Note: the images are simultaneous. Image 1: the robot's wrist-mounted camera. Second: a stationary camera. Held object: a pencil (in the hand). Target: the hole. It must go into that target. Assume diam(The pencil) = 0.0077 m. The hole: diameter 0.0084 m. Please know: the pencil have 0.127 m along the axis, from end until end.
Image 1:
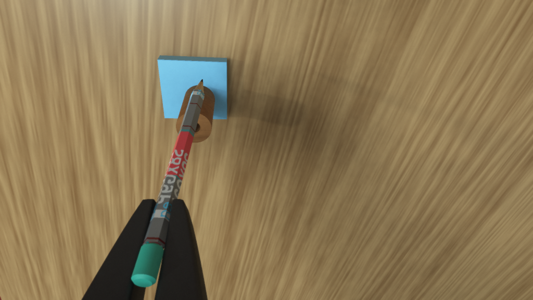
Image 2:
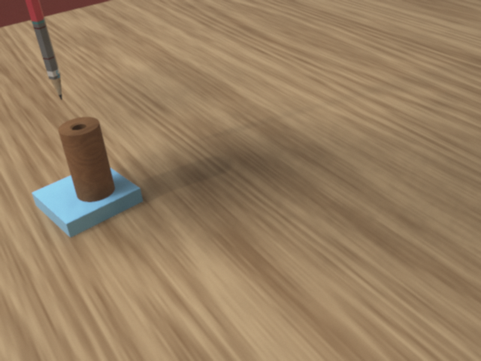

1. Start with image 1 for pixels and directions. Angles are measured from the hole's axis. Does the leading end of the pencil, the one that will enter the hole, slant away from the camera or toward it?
toward
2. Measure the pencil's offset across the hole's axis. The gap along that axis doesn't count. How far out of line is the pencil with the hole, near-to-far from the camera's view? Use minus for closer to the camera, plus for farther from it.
-36.9 mm
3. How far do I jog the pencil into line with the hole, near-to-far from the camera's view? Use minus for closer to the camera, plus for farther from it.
+36.9 mm
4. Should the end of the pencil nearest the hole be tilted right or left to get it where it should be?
left
